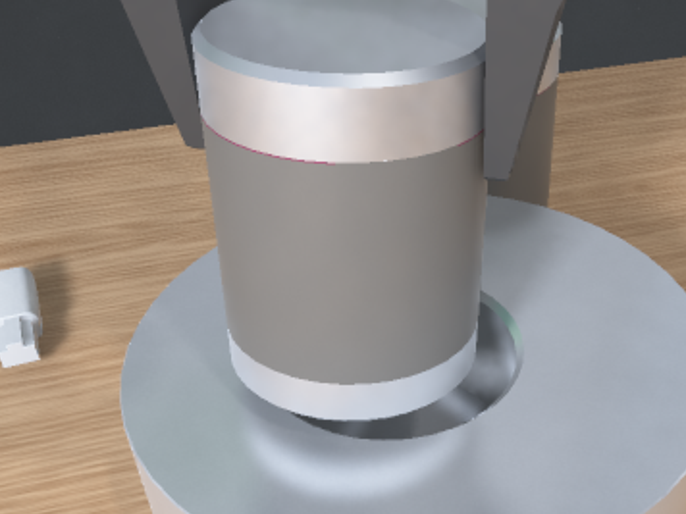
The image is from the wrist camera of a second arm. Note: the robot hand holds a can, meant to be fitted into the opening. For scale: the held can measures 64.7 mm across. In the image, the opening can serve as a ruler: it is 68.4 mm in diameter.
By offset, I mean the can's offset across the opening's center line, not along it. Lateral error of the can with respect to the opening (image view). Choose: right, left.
Left

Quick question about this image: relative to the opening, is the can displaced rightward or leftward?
It's displaced leftward.

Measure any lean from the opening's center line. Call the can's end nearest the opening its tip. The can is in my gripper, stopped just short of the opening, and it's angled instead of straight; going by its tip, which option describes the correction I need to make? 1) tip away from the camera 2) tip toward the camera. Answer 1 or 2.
1

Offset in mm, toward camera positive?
5 mm

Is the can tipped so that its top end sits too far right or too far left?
right

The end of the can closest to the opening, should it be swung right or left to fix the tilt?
It should be swung right.
